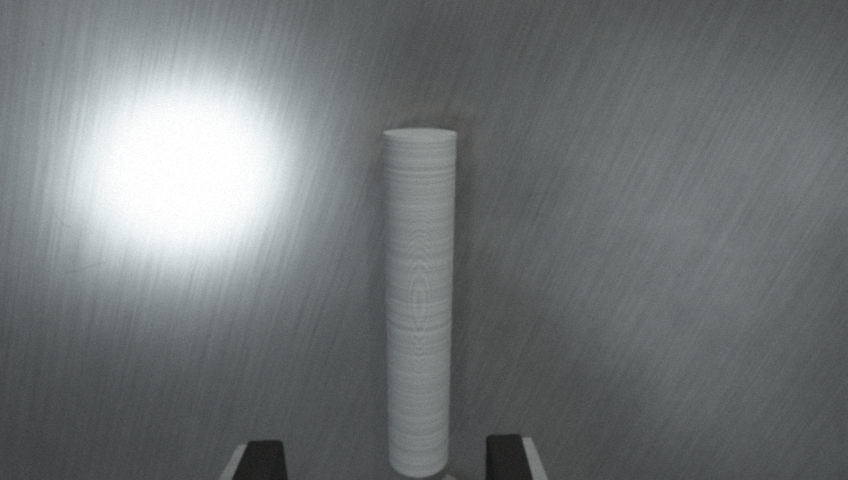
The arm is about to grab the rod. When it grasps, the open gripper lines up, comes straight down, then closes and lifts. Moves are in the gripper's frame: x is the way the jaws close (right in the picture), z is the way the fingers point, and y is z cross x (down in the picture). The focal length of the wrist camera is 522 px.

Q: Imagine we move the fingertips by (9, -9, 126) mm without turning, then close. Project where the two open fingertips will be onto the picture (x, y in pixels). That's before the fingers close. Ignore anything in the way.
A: (367, 253) and (470, 250)

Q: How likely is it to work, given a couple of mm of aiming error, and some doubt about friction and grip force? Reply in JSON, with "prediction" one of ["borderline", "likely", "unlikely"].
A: {"prediction": "borderline"}

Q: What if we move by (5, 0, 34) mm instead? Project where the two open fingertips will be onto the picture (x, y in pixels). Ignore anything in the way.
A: (331, 385) and (489, 381)

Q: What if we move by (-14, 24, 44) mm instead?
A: (285, 430) and (428, 427)

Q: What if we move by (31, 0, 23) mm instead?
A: (414, 405) and (583, 400)

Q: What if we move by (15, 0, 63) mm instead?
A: (370, 336) and (504, 333)

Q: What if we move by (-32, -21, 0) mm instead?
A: (139, 395) and (349, 390)

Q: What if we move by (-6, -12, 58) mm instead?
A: (305, 312) and (446, 309)
